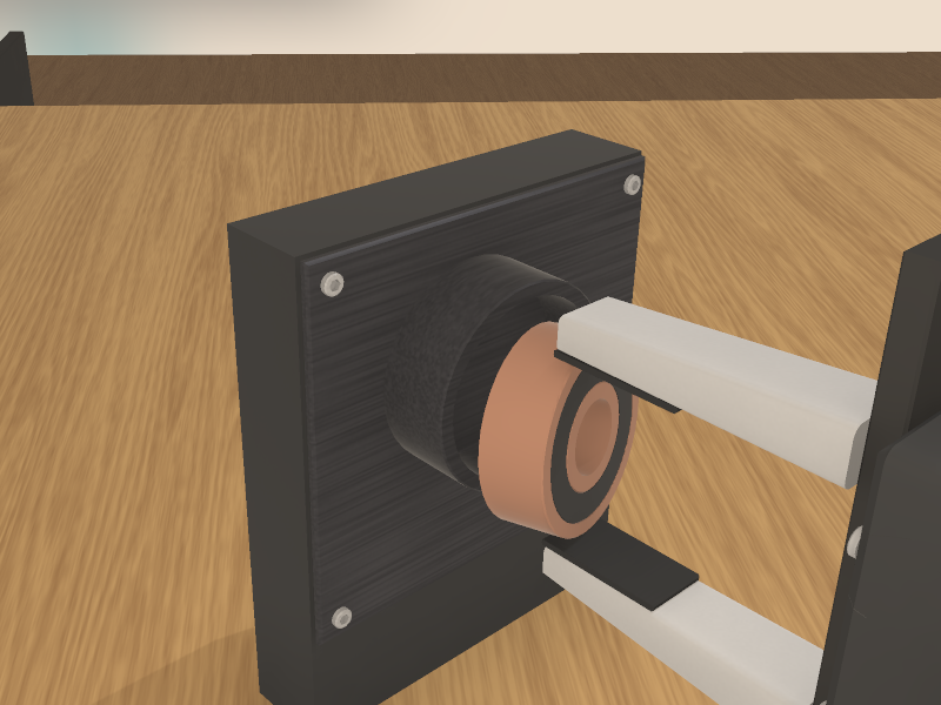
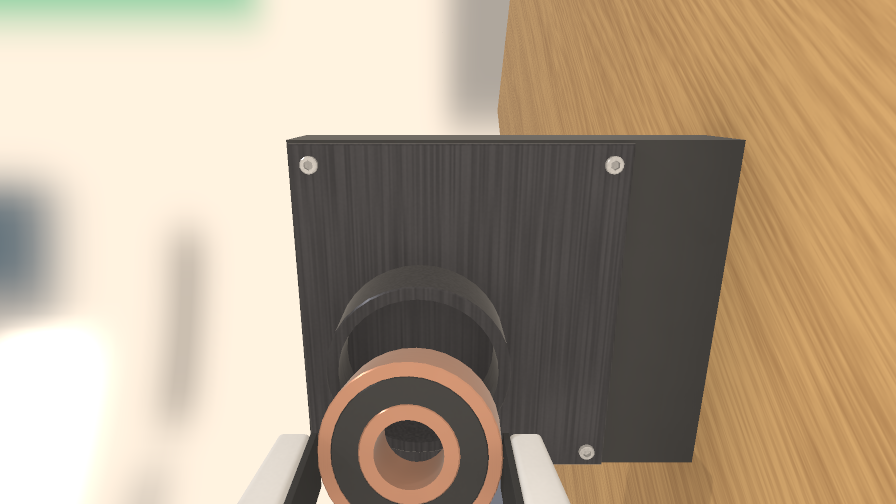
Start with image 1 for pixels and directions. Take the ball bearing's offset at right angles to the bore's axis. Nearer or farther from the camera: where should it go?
farther
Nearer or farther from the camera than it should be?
nearer
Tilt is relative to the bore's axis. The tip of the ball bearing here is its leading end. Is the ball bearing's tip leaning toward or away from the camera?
It's leaning toward the camera.
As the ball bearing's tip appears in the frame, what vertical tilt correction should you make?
Tip tilted up
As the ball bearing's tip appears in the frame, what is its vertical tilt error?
Tip tilted down
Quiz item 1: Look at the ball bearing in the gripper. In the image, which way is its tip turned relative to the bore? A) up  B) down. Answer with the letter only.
B
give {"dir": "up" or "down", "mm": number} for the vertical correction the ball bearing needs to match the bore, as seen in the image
{"dir": "up", "mm": 5.3}
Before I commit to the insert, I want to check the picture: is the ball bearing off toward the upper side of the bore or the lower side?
It's off toward the lower side in the picture.
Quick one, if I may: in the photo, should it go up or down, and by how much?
Up, 5.3 mm
